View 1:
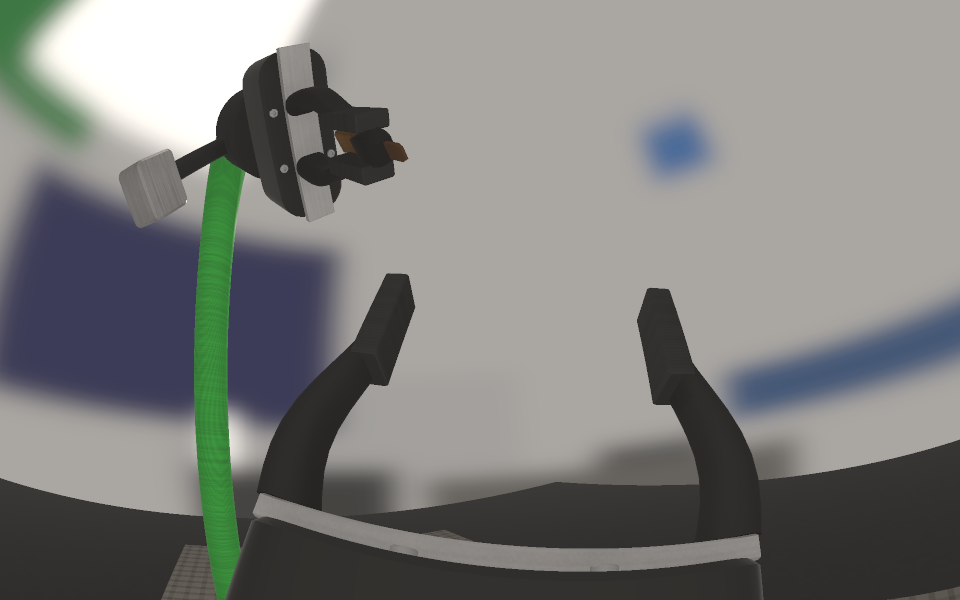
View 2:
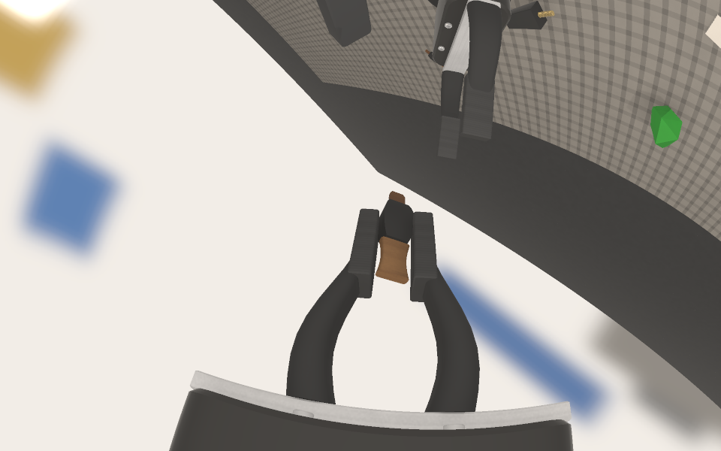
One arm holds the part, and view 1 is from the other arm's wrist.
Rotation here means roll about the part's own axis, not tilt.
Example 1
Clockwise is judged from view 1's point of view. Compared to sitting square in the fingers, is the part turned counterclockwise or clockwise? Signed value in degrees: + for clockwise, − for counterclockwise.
-20
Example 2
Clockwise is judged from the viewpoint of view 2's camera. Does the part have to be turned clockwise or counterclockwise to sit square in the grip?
Counterclockwise
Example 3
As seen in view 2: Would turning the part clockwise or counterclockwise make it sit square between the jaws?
Counterclockwise
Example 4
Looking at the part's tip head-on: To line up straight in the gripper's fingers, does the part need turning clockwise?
Yes
